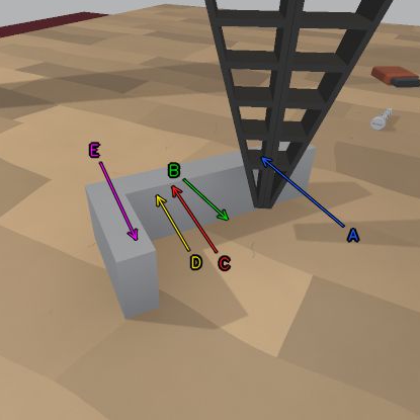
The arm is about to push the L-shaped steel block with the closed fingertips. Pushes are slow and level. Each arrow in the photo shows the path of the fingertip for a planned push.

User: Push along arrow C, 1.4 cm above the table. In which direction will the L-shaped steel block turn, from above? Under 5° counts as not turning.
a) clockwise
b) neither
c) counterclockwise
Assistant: a
